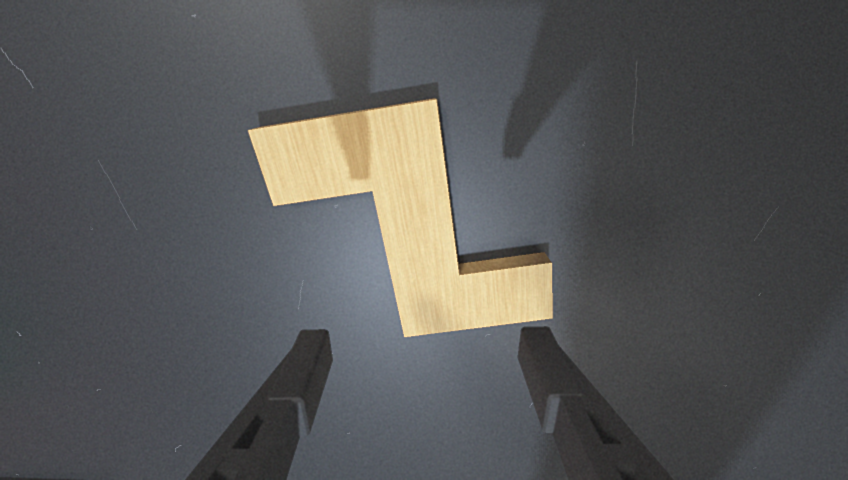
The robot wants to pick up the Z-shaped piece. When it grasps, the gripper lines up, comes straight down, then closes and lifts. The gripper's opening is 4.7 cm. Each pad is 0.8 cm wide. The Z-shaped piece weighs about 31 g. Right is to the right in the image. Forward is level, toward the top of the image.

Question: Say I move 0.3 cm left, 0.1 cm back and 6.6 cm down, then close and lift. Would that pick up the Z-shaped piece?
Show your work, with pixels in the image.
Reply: Open fingertips: (359, 240) and (471, 239)
Their height above the table: 0.5 cm
Way in: clear.
The fingers overlap it by 0.5 cm from their tips.
Width at the pads: 2.9 cm
Once gripped, the pads press on it about 5° from head-on.
Weight: about 31 g
Center of mass: (418, 230), 0.4 cm horizontally from the middle of where it's gripped
The pads can hold that.
Answer: Yes

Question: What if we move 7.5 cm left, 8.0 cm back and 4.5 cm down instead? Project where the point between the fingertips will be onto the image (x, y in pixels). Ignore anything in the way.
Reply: (258, 418)

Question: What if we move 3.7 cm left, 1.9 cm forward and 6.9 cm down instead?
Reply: (332, 193)

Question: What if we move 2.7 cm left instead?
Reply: (317, 344)
